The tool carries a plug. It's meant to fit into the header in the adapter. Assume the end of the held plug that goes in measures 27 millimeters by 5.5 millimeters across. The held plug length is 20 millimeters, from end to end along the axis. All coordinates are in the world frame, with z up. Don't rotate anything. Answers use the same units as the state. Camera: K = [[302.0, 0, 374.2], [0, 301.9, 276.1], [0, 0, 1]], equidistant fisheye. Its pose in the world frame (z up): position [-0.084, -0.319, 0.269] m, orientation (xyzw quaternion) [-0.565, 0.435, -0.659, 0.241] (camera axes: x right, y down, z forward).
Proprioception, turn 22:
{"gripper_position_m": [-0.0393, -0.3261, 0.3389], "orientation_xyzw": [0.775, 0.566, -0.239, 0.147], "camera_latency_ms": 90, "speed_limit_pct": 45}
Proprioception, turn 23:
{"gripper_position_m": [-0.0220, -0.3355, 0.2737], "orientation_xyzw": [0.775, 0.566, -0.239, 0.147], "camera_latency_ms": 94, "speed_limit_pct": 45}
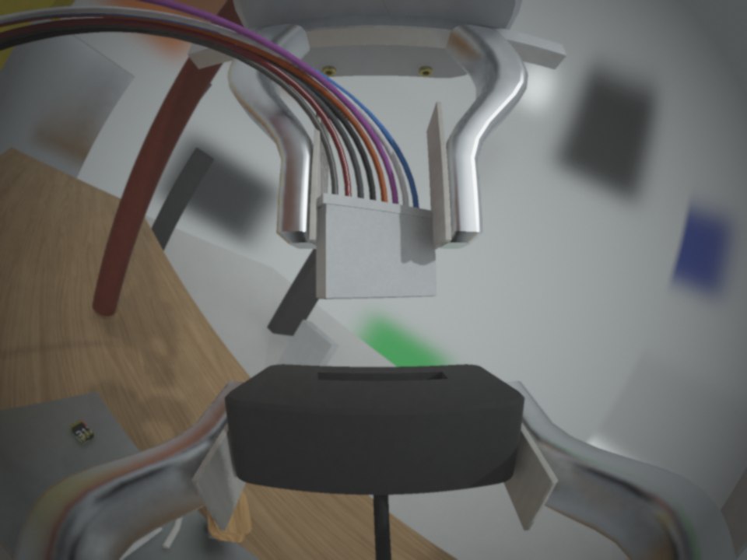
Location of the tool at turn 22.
[-0.0393, -0.3261, 0.3389]
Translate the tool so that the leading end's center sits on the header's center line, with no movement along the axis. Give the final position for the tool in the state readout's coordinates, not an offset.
[-0.0248, -0.3344, 0.2738]
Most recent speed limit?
45%
